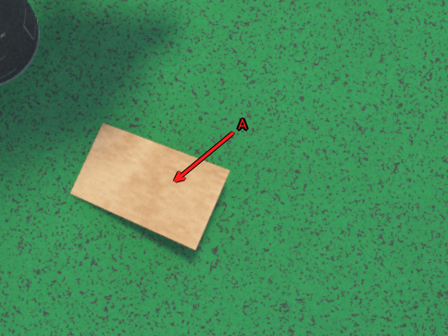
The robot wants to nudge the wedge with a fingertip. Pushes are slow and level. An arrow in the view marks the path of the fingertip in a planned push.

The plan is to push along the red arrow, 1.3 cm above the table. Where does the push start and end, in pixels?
From [232, 133] to [175, 180]

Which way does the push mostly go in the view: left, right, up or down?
left

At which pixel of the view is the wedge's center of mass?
[164, 191]

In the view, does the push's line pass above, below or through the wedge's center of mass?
Through it

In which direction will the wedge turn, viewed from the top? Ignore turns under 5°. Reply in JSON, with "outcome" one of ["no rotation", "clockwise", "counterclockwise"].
{"outcome": "no rotation"}
